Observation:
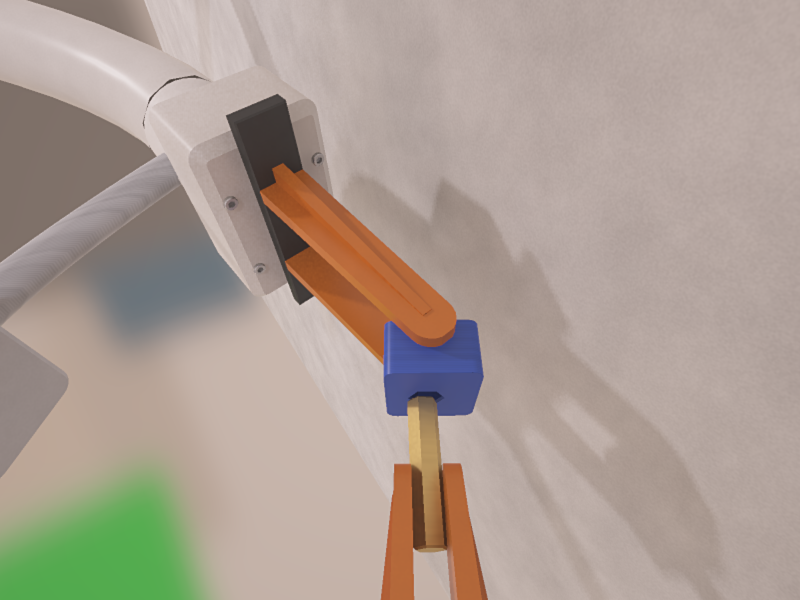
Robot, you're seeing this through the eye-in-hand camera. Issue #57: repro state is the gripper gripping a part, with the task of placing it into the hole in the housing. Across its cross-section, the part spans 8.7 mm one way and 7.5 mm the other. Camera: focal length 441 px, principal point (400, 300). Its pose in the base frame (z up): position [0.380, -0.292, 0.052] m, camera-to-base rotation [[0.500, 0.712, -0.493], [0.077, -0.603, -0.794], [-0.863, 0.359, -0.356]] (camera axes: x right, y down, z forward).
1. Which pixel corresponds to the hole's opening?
(426, 398)
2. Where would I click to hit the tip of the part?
(422, 401)
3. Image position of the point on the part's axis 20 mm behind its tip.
(426, 473)
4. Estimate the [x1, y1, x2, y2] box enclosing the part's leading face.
[409, 395, 434, 406]
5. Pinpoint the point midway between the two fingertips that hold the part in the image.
(426, 469)
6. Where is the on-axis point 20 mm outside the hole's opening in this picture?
(429, 471)
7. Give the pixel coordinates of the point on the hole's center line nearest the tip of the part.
(426, 398)
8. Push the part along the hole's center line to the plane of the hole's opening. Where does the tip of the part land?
(421, 400)
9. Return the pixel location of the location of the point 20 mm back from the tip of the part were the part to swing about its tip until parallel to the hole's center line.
(424, 474)
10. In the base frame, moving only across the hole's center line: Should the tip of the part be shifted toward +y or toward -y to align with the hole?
+y
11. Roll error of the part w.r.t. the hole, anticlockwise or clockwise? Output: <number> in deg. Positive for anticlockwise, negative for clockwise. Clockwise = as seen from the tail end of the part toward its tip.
-13
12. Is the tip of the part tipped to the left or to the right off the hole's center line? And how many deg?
1° left
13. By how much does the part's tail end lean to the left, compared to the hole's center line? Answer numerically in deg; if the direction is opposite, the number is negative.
-1
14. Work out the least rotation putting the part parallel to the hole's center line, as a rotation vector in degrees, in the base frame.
[1, -1, -1]
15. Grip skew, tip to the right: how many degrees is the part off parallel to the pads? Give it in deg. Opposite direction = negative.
-1
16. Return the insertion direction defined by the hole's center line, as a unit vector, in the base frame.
[-0.87, 0.03, -0.50]
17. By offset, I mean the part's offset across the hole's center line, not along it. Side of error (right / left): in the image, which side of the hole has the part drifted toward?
Left
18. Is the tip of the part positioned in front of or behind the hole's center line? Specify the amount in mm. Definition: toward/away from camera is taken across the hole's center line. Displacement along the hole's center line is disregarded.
1.4 mm behind
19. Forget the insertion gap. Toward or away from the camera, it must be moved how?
Toward the camera
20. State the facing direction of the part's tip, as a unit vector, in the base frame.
[-0.88, 0.00, -0.48]
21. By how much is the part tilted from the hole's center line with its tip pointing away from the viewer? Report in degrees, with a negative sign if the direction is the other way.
+2
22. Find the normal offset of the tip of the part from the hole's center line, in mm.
1.9
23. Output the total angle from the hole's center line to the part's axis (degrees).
2
